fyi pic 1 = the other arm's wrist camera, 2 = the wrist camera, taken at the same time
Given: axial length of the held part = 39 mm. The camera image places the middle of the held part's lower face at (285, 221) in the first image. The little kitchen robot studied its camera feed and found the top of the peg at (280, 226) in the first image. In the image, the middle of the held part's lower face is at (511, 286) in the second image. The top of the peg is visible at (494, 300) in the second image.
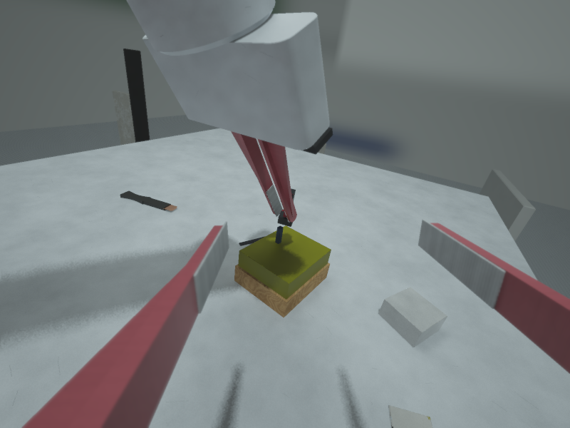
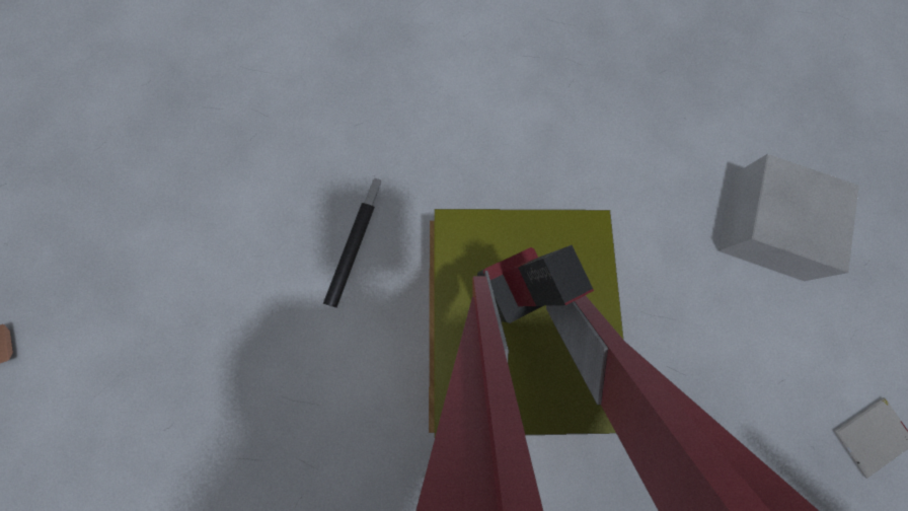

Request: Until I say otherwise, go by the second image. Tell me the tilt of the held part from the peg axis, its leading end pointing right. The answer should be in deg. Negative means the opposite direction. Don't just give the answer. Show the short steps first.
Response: Leading end at (511, 286)
30 mm back along its center line: (551, 278)
If it were straight, that would be at (536, 263)
The difference has a component of 14.4 px right
At about 4.6 px/mm, that's 14.4 / 4.6 = 3.1 mm
Its tail end leans asin(3.1 / 30) = 6° that way, so its leading end points left
Final answer: -6

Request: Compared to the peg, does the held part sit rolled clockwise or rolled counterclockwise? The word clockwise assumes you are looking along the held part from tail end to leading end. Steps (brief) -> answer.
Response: Across its leading end, its midline runs from (499, 261) to (523, 311)
Matched to the peg, that would run from (510, 259) to (511, 313)
So it's rolled about 25° counterclockwise
Final answer: Counterclockwise

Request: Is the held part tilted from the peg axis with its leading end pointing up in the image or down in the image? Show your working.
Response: Leading end at (511, 286)
30 mm back along its center line: (551, 278)
If it were straight, that would be at (536, 263)
The difference has a component of 14.0 px down in the image
At about 4.57 px/mm, that's 14.0 / 4.57 = 3.1 mm
Its tail end leans asin(3.1 / 30) = 6° that way, so its leading end points up in the image
Final answer: Up

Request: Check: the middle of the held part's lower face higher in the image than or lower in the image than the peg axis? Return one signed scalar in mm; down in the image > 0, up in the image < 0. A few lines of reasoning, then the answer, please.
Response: Leading end at (511, 286), peg at (494, 300)
Gap along the axis ≈ 8.3 mm
Pushed straight on, it lands at (506, 290)
Its miss has a component of 10.0 px up in the image
Scale that way ≈ 3.23 px/mm
Offset = 10.0 / 3.23 = 3.1 mm
Final answer: -3.1

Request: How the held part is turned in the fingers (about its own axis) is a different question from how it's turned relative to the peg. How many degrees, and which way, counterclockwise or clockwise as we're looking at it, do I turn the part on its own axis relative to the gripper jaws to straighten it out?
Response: 25 degrees clockwise

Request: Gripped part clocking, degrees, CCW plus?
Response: +25°
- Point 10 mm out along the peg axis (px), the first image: (281, 219)
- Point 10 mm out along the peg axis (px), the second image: (498, 296)
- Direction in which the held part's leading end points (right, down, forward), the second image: [-0.15, 0.12, 0.98]
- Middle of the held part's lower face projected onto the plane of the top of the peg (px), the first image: (284, 227)

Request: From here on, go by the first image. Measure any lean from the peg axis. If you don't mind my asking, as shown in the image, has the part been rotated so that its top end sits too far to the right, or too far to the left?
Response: Its top end sits 2° too far to the right.

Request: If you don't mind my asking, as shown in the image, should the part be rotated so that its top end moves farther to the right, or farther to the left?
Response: Its top end should move 2° farther to the left.

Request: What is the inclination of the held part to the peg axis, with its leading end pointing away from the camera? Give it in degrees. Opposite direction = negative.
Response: 8

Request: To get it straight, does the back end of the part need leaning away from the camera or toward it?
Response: Away from the camera
